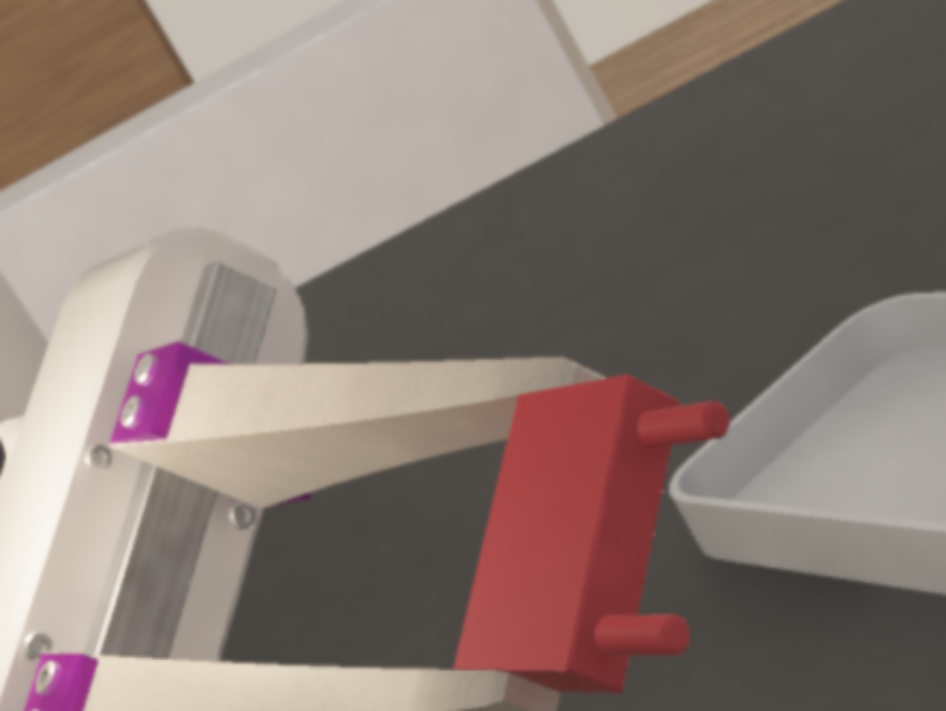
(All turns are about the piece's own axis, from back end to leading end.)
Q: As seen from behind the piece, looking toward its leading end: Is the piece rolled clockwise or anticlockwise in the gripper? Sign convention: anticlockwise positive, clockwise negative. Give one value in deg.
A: 0
